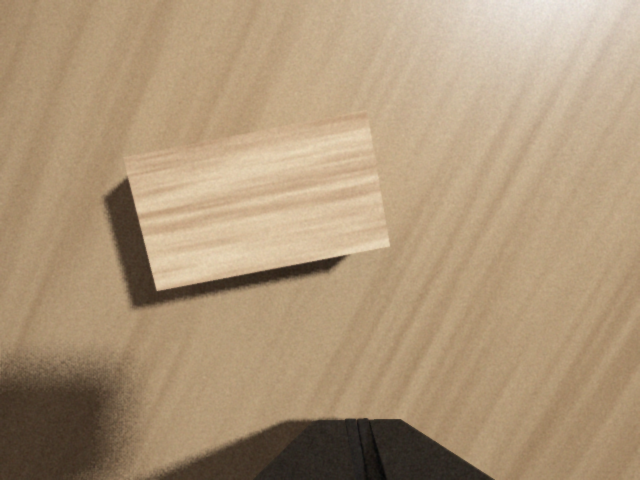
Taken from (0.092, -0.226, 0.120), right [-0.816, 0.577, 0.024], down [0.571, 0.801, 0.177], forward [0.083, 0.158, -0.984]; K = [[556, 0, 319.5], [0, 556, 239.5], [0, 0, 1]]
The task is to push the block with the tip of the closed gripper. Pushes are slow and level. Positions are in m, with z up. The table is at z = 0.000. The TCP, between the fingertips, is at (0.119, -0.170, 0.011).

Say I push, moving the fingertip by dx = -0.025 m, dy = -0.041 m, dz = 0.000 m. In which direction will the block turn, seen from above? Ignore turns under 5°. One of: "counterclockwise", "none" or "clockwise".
counterclockwise
